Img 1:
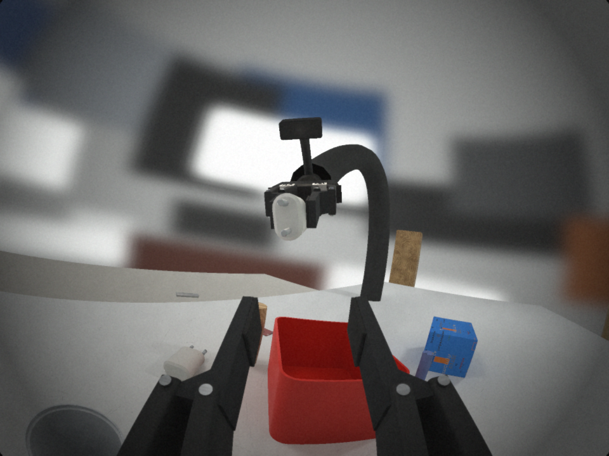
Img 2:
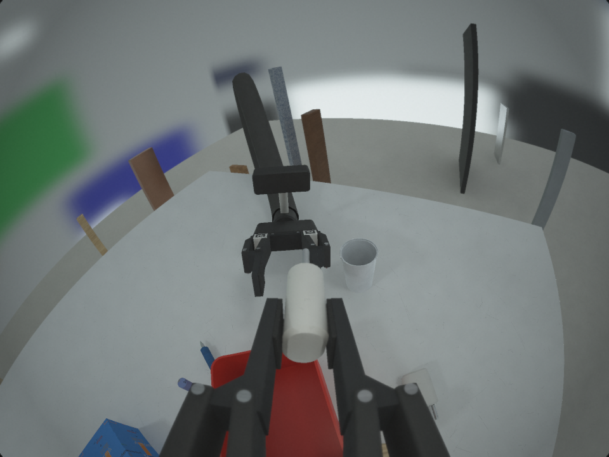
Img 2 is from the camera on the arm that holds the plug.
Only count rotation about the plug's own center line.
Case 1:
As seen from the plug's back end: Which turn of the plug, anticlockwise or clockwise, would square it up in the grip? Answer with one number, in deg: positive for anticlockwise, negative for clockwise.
5

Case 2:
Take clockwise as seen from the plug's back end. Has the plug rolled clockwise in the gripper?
Yes

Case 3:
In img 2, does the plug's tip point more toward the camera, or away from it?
Away
